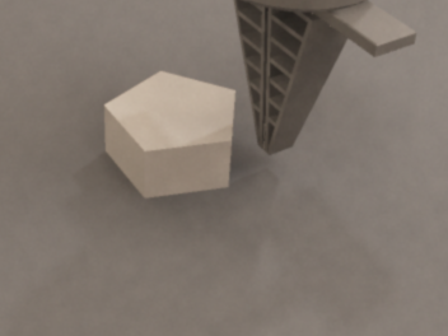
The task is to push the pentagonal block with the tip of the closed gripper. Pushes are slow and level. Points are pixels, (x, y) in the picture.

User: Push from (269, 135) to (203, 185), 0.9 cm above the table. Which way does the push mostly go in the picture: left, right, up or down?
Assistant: left

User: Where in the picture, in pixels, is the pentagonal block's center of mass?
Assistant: (174, 133)

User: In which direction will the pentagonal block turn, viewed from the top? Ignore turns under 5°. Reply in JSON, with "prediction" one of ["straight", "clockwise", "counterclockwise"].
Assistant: {"prediction": "clockwise"}
